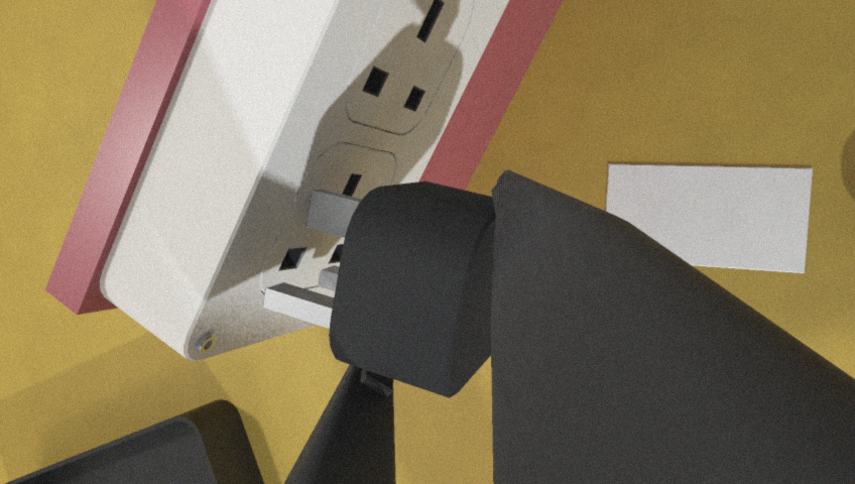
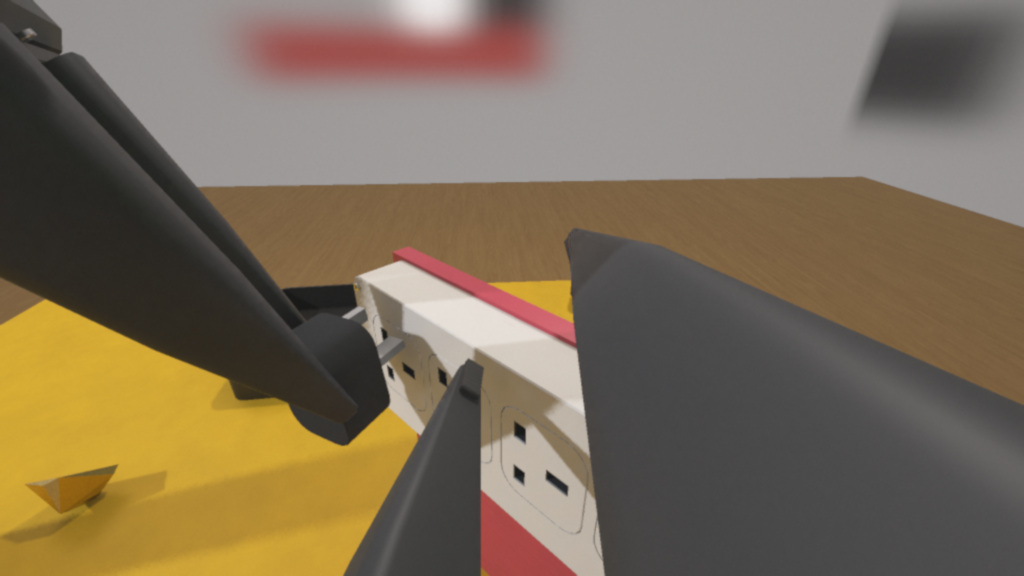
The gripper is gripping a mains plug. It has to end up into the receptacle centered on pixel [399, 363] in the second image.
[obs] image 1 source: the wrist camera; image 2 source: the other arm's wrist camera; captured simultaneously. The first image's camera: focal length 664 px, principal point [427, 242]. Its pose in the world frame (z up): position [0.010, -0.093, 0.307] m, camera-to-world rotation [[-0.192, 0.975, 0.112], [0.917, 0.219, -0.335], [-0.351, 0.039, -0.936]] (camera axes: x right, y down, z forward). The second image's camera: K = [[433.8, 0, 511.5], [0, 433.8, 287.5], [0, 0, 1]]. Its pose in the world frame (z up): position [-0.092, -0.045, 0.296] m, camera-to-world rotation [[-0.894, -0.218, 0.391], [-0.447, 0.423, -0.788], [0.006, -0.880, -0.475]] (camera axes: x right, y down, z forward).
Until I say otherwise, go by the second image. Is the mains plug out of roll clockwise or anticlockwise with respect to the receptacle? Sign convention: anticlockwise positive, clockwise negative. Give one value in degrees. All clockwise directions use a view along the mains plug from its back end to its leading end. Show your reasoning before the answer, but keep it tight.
Across its leading end, its midline runs from [378, 310] to [392, 362]
Matched to the receptacle, that would run from [380, 311] to [390, 362]
So it's rolled about 5° anticlockwise
So: 5
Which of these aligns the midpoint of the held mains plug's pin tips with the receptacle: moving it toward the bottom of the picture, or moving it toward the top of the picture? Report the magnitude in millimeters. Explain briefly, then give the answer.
Leading end at [385, 337], receptacle at [399, 363]
Gap along the axis ≈ 3.1 mm
Pushed straight in, it lands at [391, 334]
Its miss has a component of 29.2 px toward the top of the picture
Scale that way ≈ 2.17 px/mm
Offset = 29.2 / 2.17 = 13.5 mm
So: down, 13.5 mm
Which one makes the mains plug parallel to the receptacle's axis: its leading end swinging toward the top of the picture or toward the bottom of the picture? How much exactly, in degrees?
down, 11 degrees
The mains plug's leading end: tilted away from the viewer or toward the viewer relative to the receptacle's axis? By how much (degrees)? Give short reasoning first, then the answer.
Leading end at [385, 337]
20 mm back along its center line: [352, 363]
If it were straight, that would be at [343, 357]
The difference has a component of 2.9 px toward the viewer
At about 0.78 px/mm, that's 2.9 / 0.78 = 3.7 mm
Its back end leans asin(3.7 / 20) = 11° that way, so its leading end points away from the viewer
So: away, 11 degrees
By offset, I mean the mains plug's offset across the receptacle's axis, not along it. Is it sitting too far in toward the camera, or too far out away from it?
Too far in toward the camera
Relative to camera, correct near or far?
Far
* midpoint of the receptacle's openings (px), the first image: [334, 220]
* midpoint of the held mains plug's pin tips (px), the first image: [306, 241]
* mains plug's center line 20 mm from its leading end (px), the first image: [391, 265]
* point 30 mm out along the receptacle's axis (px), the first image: [440, 285]
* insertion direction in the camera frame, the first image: [-0.82, -0.49, 0.29]
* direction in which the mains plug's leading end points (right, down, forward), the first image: [-0.92, -0.24, 0.30]
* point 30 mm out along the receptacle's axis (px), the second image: [338, 395]
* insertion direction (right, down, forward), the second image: [0.69, -0.34, 0.64]
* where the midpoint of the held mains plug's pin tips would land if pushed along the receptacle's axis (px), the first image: [295, 234]
